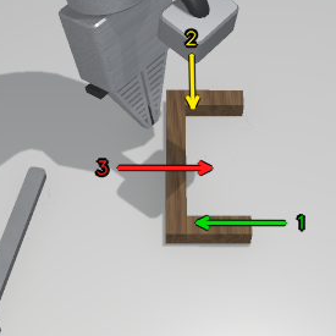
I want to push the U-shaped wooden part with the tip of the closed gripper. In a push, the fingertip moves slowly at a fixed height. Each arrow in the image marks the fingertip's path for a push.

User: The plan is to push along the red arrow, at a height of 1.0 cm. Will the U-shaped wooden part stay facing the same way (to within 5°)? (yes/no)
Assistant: no
